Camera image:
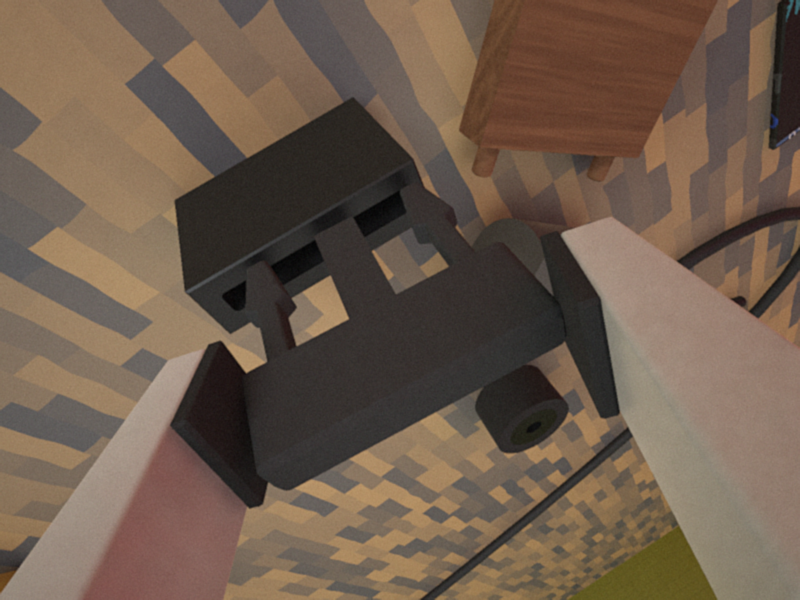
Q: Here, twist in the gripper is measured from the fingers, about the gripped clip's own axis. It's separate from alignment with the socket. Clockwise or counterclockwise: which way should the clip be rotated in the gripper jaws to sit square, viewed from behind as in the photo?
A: Counterclockwise

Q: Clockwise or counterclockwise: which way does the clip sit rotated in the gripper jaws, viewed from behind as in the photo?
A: Clockwise

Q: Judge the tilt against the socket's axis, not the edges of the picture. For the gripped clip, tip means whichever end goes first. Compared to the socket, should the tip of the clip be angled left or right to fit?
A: Left.

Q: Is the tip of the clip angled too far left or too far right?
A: Too far right

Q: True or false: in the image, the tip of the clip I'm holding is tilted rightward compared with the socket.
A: True

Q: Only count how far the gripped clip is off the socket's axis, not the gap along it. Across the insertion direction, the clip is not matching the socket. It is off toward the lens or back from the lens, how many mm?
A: Toward the lens, 3.2 mm.

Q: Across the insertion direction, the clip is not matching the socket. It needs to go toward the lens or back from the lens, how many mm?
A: Back from the lens, 3.2 mm.

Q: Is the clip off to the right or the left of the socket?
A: It's off to the right.

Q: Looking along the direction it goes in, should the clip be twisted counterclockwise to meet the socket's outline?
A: Yes.

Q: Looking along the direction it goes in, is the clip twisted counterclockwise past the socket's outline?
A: No.

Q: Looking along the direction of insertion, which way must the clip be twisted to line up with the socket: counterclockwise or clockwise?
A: counterclockwise
